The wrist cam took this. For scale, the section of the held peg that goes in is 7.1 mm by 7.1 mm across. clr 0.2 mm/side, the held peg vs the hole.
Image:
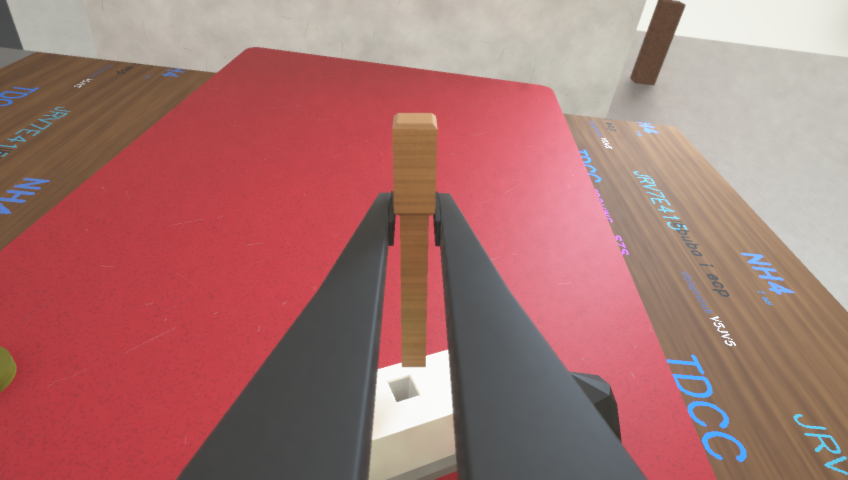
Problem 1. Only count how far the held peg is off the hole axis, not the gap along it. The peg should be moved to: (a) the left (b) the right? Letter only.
a

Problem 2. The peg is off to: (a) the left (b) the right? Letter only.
b

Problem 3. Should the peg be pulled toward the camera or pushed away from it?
pulled

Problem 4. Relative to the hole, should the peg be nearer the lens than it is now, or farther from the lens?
Nearer

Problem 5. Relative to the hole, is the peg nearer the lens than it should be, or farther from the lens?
Farther

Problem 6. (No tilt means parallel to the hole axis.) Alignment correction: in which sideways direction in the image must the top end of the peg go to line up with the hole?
Right

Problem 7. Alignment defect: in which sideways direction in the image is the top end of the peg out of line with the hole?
Left

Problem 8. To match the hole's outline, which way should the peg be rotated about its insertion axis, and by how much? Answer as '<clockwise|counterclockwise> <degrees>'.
counterclockwise 24

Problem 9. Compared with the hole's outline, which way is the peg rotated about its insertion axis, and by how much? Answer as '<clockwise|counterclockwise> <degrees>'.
clockwise 24

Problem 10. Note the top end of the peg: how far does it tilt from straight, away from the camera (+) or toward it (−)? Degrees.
6°

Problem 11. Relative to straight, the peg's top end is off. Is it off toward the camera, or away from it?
away
